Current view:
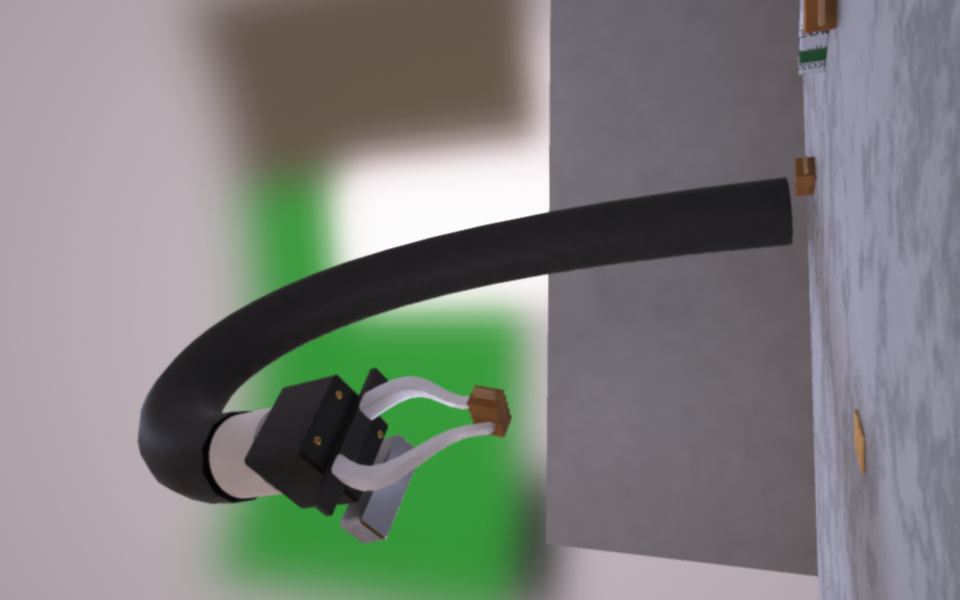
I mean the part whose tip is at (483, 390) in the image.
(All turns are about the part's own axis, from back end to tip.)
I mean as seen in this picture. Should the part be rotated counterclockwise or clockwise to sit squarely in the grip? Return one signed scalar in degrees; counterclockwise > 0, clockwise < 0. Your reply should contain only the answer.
+7
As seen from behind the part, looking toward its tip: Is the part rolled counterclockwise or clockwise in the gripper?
counterclockwise
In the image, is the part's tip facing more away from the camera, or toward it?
toward
